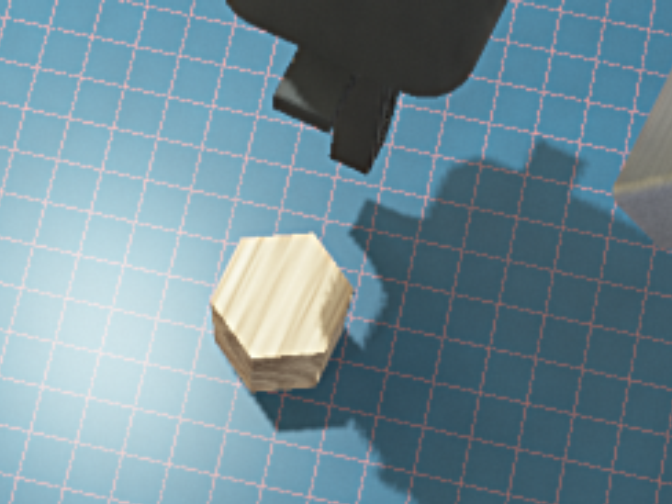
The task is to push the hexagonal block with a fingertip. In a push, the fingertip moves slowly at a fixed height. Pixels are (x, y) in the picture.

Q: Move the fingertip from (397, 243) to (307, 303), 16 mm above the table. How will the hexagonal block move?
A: It slides along with almost no turn.

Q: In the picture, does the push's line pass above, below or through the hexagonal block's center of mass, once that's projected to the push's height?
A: Through it

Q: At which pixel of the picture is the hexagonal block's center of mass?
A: (280, 316)

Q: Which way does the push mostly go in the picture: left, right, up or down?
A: left
